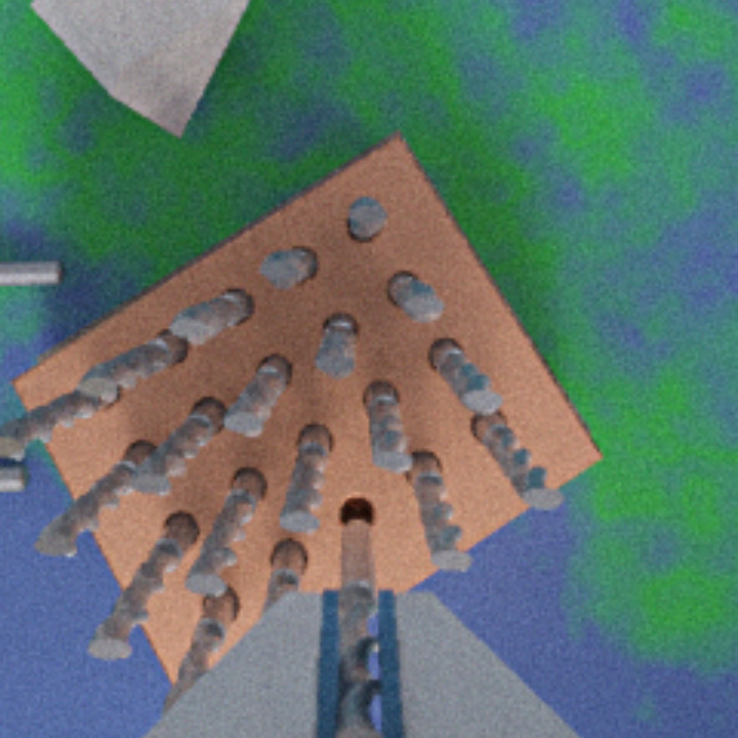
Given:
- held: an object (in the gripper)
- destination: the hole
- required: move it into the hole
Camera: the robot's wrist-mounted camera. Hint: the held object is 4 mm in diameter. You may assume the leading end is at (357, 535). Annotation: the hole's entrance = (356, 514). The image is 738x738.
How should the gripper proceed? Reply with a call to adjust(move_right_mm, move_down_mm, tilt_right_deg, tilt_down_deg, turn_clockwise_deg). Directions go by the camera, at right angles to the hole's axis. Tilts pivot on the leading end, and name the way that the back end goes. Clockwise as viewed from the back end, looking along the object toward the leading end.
adjust(0.0, -0.2, 0, 0, 0)
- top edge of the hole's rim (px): (356, 496)
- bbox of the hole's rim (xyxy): [339, 496, 374, 533]
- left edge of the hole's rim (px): (339, 514)
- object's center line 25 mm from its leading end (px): (357, 597)
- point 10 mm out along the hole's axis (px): (357, 533)

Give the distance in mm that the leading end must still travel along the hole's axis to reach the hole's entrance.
Unclear from nearly end-on: roughly 0 to 16 mm. A side view would help.
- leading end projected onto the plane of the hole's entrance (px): (357, 516)
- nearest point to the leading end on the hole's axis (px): (357, 534)
